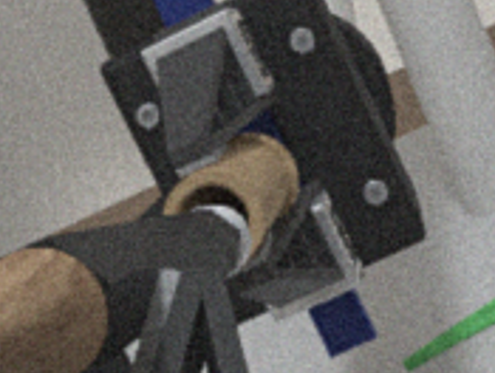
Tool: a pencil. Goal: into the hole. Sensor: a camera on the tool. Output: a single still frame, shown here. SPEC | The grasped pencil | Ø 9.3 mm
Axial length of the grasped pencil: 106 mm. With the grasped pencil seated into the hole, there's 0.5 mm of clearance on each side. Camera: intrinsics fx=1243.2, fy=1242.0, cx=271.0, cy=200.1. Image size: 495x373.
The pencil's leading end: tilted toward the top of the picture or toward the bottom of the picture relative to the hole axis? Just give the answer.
Down

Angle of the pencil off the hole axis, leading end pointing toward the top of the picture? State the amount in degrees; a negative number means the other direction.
-7

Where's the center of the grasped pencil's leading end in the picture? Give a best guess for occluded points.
(216, 241)

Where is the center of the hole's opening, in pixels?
(213, 221)

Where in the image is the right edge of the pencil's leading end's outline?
(244, 241)

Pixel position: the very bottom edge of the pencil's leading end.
(215, 269)

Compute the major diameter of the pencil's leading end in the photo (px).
56

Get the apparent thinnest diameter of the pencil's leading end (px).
56

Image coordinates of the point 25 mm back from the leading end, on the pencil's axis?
(190, 252)

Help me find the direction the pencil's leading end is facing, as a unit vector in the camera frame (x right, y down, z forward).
[0.07, -0.02, 1.00]

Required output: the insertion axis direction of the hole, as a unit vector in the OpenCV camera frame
[0.09, -0.13, 0.99]

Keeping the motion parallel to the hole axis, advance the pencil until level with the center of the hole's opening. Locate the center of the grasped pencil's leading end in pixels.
(230, 224)

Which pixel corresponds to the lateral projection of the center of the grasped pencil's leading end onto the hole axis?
(197, 238)
